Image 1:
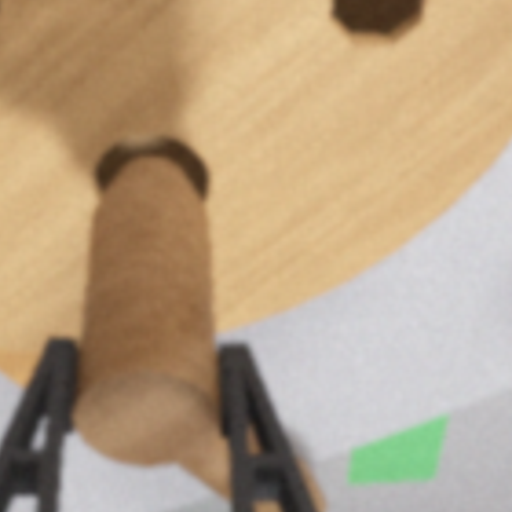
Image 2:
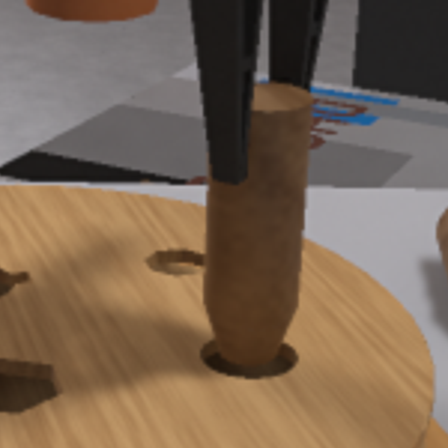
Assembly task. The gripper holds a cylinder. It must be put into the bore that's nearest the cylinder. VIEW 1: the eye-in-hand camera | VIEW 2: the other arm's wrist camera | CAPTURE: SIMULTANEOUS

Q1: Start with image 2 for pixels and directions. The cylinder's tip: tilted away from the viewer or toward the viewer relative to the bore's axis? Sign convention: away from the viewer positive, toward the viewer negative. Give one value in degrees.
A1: 0

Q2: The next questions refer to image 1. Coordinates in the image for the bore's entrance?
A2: [151, 183]

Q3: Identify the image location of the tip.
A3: [151, 184]

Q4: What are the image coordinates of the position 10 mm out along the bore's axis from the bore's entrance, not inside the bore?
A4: [150, 218]

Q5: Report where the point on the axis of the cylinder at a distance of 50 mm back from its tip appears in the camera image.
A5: [147, 396]

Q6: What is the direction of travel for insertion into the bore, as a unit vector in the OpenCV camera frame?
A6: [-0.04, -0.45, 0.89]

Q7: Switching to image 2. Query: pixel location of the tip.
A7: [247, 352]

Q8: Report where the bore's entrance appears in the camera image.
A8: [249, 355]

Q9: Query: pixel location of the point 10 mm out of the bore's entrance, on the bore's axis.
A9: [251, 312]

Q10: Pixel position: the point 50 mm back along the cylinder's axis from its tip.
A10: [260, 119]

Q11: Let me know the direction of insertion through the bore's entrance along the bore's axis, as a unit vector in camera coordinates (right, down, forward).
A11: [-0.02, 0.89, 0.46]

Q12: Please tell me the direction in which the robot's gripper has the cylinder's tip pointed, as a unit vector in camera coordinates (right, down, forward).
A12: [-0.03, 0.89, 0.46]

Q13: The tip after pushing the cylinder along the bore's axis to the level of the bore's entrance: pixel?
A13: [247, 355]

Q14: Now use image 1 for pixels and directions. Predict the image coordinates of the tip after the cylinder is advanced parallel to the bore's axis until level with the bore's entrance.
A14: [151, 182]
